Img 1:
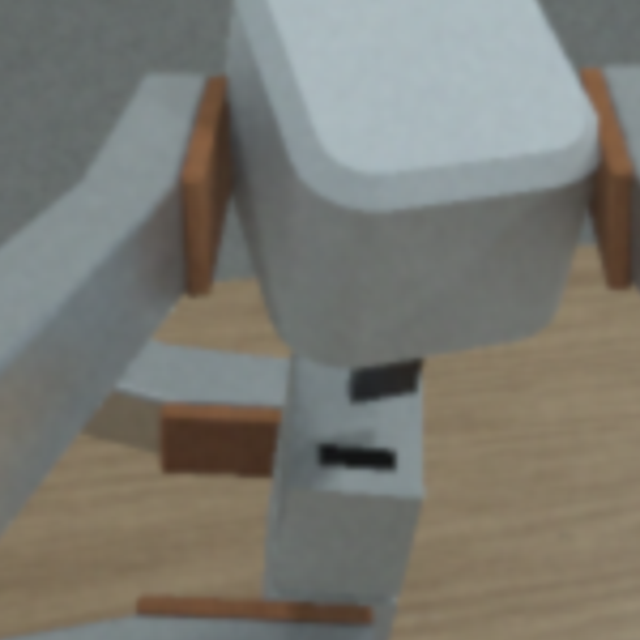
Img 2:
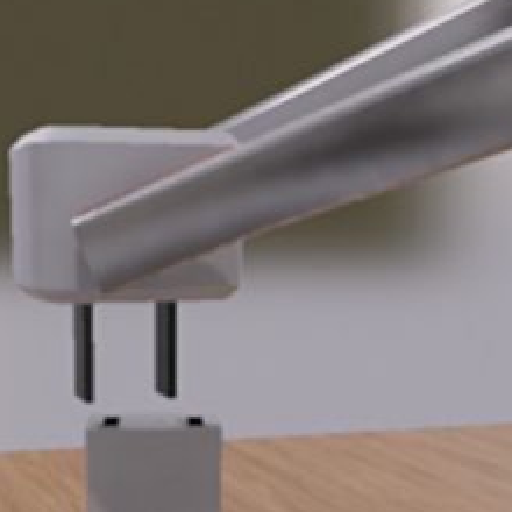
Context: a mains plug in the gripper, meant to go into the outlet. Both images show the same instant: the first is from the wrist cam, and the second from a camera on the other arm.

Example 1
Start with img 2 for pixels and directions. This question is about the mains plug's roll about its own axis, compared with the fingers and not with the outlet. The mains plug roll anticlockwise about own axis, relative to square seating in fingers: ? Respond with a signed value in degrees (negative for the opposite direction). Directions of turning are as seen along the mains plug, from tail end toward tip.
+17
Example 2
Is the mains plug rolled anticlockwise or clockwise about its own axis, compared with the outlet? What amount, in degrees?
Anticlockwise, 17°
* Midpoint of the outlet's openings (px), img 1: (358, 399)
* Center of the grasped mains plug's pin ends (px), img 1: (361, 339)
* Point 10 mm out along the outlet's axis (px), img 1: (371, 331)
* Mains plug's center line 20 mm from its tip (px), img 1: (389, 194)
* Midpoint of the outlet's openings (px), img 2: (153, 421)
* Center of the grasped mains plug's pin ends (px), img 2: (125, 398)
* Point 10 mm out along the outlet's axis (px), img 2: (153, 355)
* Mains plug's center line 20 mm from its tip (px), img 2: (124, 263)
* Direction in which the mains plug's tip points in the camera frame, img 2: [0.00, 0.98, 0.21]
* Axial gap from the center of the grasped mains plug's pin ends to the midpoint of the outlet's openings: 0.0035 m
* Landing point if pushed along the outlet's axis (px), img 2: (125, 421)
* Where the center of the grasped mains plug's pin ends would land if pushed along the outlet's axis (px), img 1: (357, 363)
